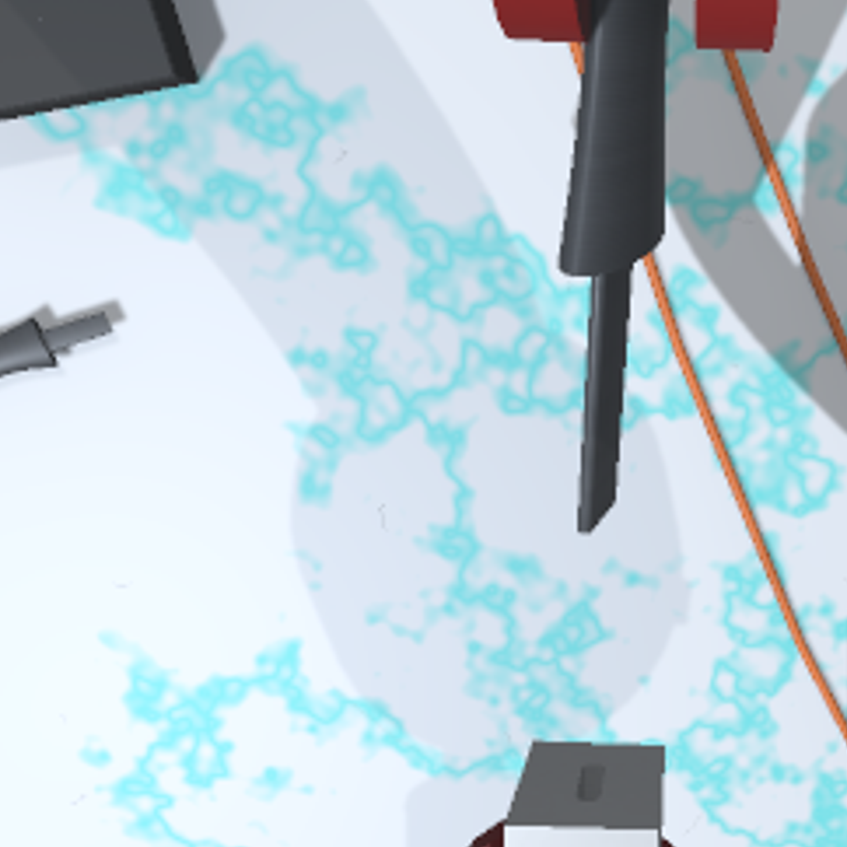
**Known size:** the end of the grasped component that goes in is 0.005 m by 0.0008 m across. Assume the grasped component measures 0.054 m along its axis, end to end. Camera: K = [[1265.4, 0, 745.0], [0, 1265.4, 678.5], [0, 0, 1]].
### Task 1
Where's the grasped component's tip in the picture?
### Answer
(596, 516)
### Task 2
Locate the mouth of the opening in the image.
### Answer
(591, 782)
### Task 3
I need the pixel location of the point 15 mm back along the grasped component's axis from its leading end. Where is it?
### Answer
(613, 251)
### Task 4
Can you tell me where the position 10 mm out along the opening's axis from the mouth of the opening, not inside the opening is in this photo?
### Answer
(593, 626)
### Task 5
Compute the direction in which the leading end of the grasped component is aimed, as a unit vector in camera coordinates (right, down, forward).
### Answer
[-0.12, 0.82, 0.56]
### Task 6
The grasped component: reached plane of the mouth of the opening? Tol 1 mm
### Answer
No
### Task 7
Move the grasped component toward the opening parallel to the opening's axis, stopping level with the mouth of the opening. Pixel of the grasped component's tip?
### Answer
(592, 782)
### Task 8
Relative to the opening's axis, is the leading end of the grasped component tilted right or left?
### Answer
Left
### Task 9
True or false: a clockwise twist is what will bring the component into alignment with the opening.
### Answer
False
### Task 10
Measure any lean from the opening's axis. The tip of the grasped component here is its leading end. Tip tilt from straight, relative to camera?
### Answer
16° away from the camera.
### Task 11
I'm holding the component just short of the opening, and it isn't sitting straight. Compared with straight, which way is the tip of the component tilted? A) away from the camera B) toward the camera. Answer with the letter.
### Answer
A
